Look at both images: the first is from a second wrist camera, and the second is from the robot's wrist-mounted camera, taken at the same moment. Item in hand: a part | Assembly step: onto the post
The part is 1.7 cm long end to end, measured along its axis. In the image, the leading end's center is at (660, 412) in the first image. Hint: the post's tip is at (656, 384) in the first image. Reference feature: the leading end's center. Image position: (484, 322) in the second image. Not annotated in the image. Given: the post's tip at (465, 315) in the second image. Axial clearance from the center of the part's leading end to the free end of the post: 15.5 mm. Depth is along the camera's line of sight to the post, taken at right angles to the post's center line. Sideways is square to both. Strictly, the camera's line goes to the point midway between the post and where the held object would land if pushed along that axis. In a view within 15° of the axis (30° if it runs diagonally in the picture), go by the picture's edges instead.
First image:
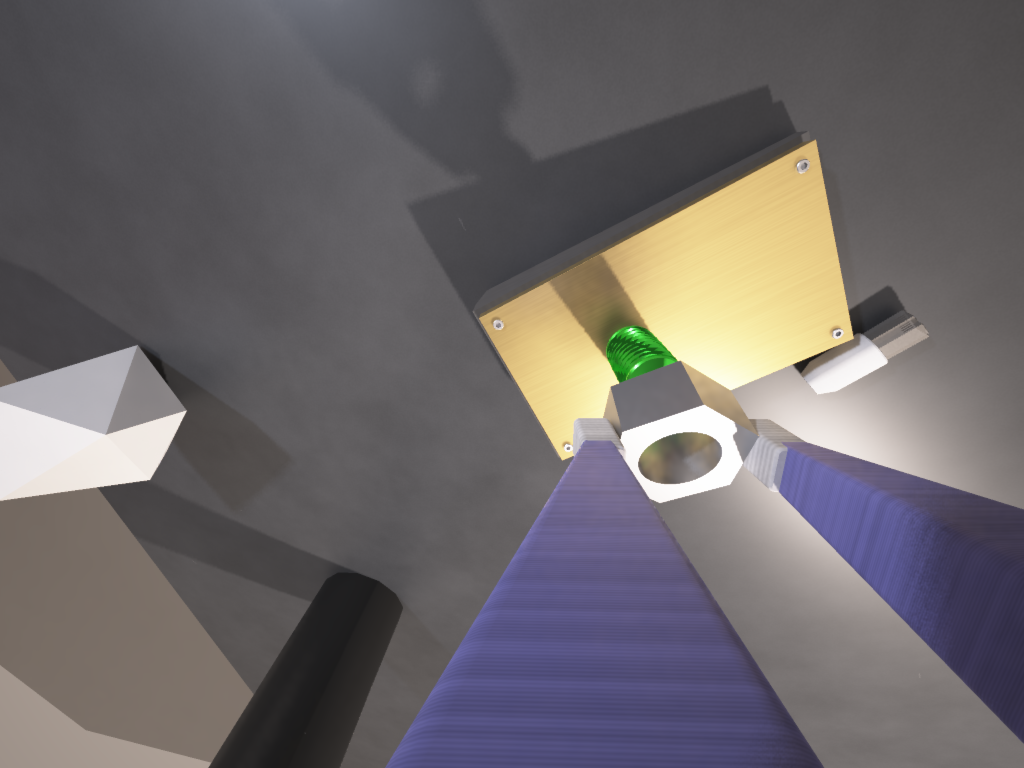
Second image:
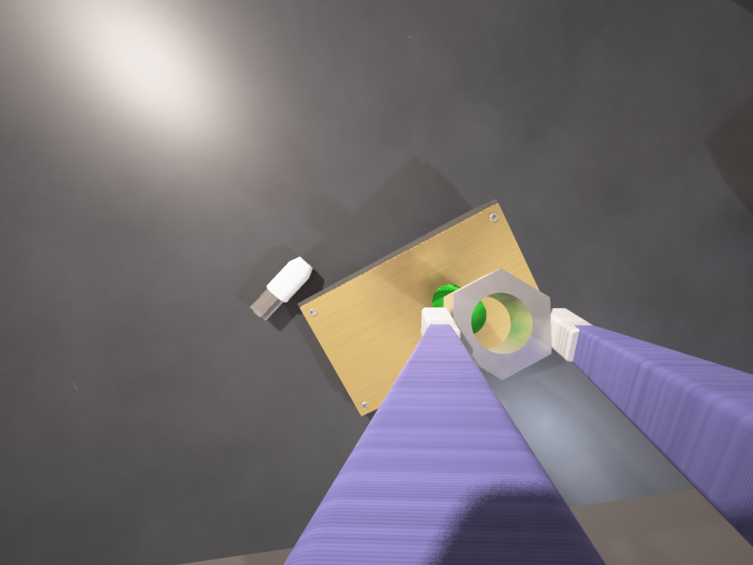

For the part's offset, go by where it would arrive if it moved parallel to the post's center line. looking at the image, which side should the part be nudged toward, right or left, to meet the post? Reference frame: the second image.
left

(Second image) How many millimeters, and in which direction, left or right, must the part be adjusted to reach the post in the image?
3 mm, left

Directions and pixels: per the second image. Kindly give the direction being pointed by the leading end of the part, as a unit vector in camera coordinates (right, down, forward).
[0.03, 0.12, 0.99]

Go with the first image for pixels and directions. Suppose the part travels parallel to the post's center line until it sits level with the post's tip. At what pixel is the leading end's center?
(645, 388)

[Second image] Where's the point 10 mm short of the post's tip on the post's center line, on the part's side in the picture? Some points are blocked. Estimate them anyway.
(471, 321)

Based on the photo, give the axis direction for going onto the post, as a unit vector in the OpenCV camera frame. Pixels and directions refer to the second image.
[0.03, -0.13, 0.99]

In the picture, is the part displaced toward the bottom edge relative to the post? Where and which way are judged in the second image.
No

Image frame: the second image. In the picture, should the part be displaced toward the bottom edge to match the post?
Yes

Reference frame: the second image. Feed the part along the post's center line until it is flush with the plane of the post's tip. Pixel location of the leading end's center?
(472, 312)

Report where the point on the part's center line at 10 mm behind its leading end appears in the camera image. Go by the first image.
(671, 438)

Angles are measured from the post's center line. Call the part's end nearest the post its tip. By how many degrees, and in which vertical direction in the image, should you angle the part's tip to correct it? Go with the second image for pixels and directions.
14.4° up

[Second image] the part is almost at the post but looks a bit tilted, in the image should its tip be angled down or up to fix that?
its tip should be angled up.

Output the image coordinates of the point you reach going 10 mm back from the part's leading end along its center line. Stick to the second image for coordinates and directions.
(494, 322)

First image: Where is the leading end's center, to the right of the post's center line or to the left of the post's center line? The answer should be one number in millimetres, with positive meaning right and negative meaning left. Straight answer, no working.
-3

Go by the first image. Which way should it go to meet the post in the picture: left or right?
Right

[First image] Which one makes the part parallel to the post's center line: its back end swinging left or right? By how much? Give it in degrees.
8.6° right
